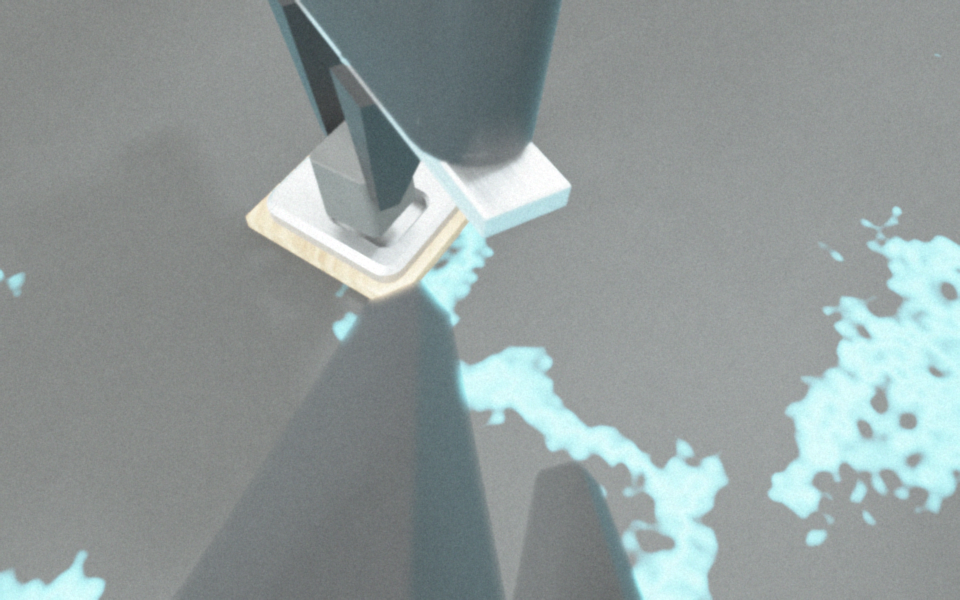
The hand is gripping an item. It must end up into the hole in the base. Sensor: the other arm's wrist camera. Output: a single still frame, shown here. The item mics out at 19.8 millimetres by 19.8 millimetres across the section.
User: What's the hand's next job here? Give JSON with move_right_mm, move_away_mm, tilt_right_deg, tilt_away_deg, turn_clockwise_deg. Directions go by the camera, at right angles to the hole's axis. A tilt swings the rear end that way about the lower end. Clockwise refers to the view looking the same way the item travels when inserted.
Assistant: {"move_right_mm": 2.0, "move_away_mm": 3.5, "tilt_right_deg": 5, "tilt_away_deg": -4, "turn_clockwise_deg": 0}
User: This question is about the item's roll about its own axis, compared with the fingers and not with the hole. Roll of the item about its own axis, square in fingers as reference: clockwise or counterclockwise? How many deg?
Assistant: Counterclockwise, 25.4 degrees
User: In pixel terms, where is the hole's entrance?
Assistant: (378, 206)
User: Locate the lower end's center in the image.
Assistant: (371, 204)
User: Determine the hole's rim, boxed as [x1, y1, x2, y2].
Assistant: [325, 166, 431, 249]
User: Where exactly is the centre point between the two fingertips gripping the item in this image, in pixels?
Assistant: (359, 168)
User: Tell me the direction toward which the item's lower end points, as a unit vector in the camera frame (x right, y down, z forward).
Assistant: [0.05, 0.59, 0.81]
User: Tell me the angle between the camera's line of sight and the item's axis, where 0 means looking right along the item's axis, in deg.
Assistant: 43.5 degrees
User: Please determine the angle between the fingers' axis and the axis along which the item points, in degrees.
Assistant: 9.0 degrees
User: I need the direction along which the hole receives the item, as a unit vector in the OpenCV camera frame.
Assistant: [-0.04, 0.53, 0.84]
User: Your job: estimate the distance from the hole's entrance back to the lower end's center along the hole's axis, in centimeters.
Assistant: 0.6 cm
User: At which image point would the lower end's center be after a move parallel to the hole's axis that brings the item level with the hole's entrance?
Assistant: (372, 216)
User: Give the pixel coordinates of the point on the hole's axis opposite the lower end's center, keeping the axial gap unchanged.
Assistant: (377, 193)
